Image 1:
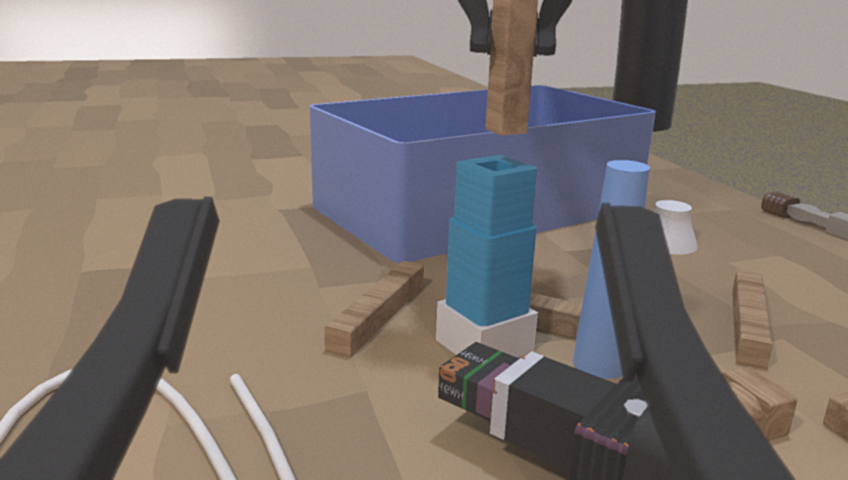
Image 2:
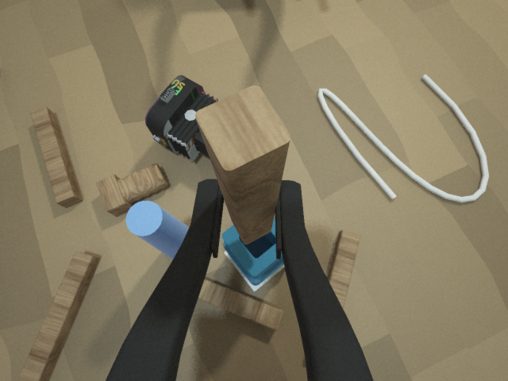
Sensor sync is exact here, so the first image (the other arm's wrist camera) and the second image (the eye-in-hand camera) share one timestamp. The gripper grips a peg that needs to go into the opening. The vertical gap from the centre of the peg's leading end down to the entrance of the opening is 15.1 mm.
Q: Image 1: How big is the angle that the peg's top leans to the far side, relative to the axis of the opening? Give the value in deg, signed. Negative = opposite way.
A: 0

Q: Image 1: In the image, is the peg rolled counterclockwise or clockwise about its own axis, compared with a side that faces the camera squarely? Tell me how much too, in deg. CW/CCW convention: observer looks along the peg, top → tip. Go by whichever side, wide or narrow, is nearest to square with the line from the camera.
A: counterclockwise, 31 degrees

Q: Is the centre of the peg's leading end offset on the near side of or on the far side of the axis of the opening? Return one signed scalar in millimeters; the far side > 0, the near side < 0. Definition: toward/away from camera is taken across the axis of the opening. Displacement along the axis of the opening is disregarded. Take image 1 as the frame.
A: -3.3

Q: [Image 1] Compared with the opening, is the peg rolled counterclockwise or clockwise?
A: clockwise

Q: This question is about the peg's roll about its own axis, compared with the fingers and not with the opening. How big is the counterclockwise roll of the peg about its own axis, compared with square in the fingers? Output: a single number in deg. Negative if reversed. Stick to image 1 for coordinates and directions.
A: +29

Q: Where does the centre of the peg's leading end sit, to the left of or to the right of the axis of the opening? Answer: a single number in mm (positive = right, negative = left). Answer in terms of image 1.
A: +2.8

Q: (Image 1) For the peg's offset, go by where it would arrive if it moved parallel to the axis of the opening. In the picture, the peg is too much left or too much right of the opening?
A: Too much right

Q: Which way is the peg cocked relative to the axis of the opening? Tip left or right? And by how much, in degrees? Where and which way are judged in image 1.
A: 0 degrees
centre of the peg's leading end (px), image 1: [506, 130]
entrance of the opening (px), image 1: [496, 164]
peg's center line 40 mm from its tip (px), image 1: [513, 26]
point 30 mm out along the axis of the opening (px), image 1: [501, 91]
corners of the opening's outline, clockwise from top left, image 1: [474, 163], [498, 159], [519, 166], [494, 171]
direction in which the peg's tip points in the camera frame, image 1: [-0.03, 0.93, 0.36]
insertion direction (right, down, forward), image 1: [-0.03, 0.93, 0.37]
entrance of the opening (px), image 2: [257, 238]
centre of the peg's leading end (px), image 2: [251, 224]
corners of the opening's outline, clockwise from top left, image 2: [237, 236], [260, 218], [278, 241], [255, 259]
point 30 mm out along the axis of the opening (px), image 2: [257, 224]
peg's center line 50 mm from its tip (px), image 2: [247, 184]
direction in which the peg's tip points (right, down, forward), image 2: [0.00, 0.29, 0.96]
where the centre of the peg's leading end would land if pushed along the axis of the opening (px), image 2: [252, 231]
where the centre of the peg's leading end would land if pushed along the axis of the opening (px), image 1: [503, 167]

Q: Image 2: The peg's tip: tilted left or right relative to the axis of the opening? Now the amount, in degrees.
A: 0 degrees

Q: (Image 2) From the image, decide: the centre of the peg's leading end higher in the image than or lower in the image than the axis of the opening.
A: higher

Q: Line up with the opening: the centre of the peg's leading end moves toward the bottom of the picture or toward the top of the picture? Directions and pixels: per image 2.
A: down
